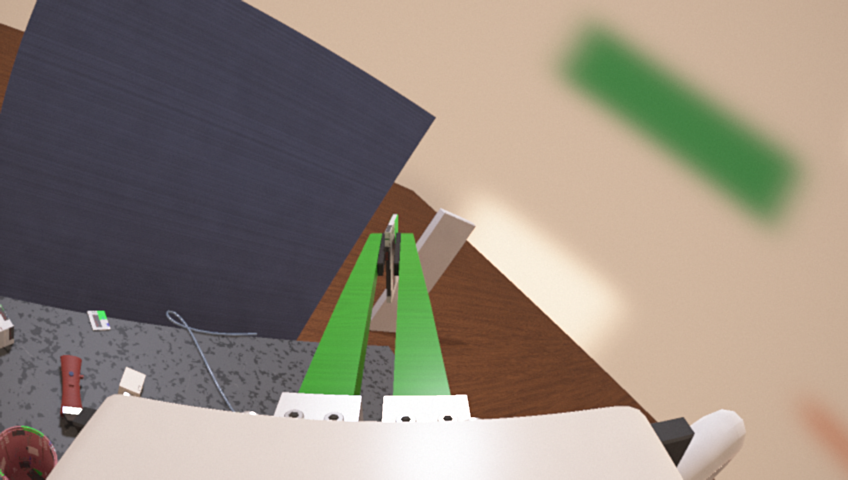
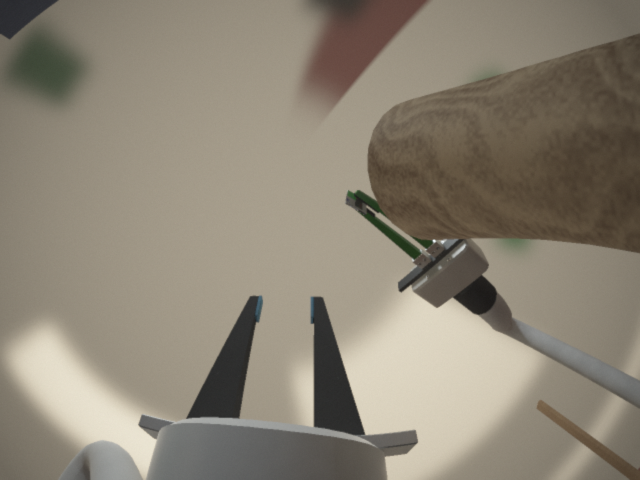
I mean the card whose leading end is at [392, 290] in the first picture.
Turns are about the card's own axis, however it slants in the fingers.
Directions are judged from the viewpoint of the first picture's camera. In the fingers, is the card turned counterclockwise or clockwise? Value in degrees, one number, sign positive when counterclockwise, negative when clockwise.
-5.8
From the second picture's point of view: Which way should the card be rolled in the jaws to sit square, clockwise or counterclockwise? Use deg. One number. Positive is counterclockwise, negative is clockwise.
-5.8
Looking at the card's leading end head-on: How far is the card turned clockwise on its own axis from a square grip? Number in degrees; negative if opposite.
-5.8
